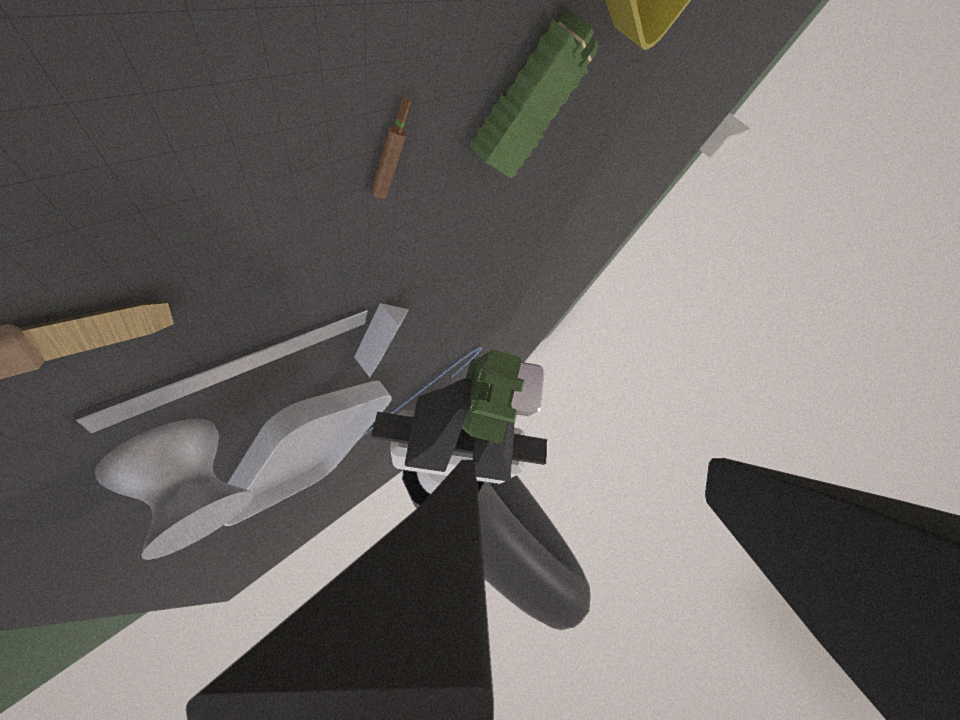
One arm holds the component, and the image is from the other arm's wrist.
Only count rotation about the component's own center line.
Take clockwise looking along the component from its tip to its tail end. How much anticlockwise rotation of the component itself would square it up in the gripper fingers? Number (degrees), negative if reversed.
4.7
